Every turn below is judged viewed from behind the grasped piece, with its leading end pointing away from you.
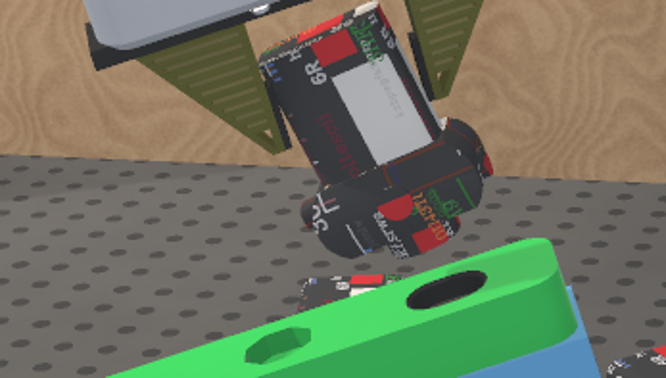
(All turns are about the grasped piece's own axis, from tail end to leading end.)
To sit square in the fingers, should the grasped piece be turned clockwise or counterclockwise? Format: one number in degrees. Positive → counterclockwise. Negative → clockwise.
15.6
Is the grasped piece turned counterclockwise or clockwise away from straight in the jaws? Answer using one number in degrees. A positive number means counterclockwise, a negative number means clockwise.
-15.6
